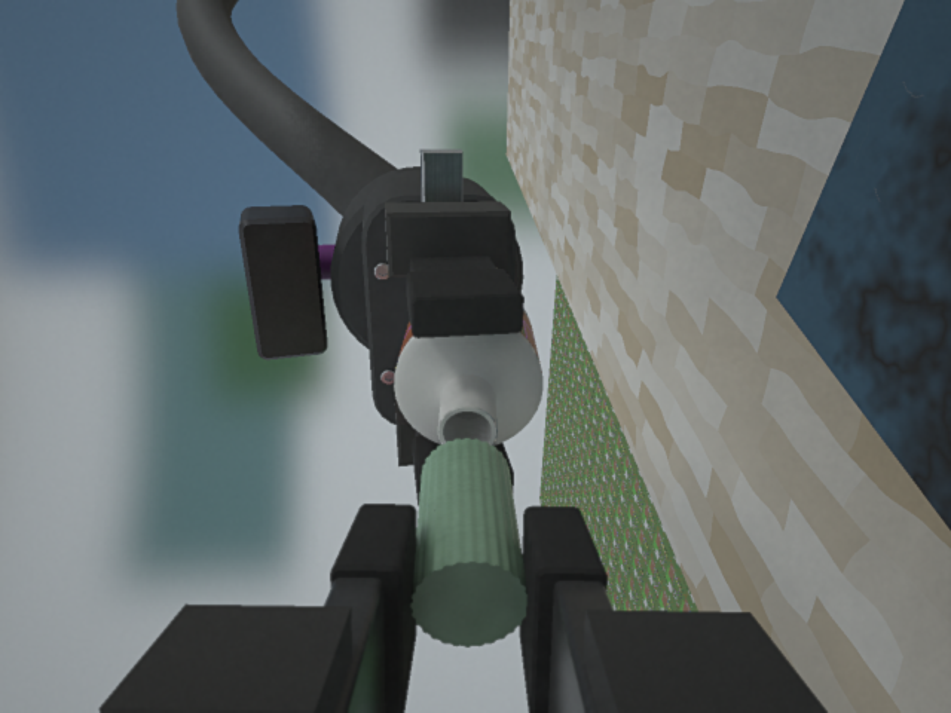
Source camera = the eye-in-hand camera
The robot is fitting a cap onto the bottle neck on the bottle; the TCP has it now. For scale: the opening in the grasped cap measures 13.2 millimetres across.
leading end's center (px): (465, 475)
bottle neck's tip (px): (467, 432)
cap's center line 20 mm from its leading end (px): (468, 551)
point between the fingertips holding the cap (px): (469, 573)
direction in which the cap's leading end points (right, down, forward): [-0.04, -0.41, 0.91]
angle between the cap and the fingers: 14.6 degrees
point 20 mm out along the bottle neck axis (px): (465, 494)
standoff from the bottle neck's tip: 11.8 mm
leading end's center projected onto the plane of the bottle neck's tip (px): (466, 440)
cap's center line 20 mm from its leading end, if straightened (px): (463, 553)
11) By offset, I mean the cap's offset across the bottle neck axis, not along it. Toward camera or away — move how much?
2.0 mm toward the camera.
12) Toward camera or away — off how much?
2.0 mm away from the camera.
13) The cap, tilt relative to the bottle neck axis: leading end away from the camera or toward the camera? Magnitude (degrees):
1.0 degrees away
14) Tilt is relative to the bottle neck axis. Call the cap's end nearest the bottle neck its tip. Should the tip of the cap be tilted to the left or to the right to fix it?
The tip should be tilted to the right.
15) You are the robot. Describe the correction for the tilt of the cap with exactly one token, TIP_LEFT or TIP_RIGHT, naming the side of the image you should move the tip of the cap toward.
TIP_RIGHT
